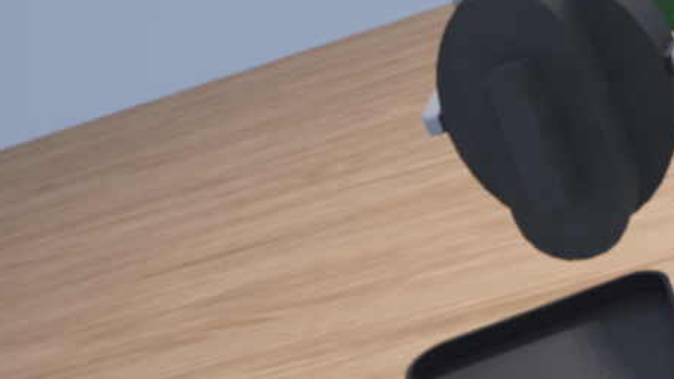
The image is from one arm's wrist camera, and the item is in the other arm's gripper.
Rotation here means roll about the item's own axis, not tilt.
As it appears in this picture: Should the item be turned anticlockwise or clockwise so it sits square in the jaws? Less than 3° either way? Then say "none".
none

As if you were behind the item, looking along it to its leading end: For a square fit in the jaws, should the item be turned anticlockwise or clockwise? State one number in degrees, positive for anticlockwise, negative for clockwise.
0
